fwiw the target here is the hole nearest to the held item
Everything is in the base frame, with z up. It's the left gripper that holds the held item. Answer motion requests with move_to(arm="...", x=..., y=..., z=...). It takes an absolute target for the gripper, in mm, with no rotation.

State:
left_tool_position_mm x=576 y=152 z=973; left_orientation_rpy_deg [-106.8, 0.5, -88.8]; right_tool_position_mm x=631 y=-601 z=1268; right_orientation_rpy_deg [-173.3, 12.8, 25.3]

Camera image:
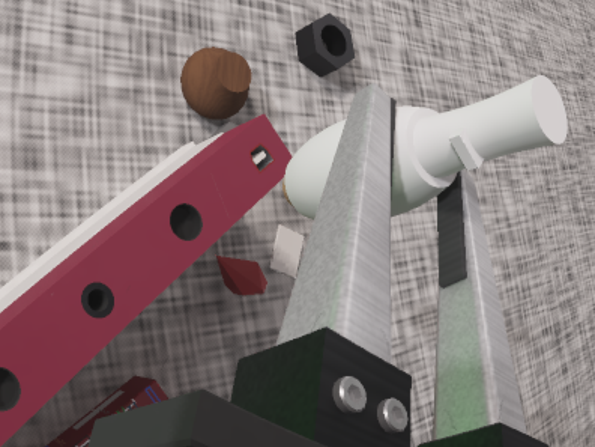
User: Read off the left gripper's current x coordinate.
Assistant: 576
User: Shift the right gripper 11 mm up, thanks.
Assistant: move_to(arm="right", x=631, y=-601, z=1279)
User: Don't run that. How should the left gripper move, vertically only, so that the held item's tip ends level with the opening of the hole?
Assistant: move_to(arm="left", x=576, y=152, z=912)
